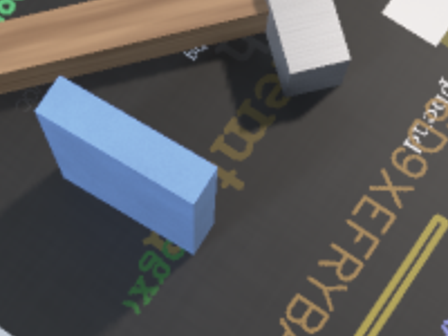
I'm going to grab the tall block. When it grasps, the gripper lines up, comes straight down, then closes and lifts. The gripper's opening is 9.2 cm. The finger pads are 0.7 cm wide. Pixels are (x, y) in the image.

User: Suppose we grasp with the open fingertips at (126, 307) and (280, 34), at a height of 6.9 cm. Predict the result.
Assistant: The fingers miss it, and close on air.
